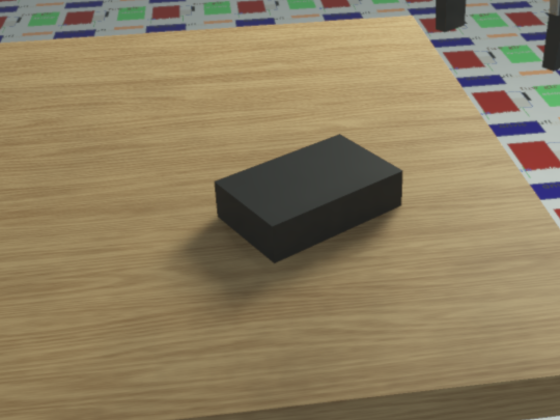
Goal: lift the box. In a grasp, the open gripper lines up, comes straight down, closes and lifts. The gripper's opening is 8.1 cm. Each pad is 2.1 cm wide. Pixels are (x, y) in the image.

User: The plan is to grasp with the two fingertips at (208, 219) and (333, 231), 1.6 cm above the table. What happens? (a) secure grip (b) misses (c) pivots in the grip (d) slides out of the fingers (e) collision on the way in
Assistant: d
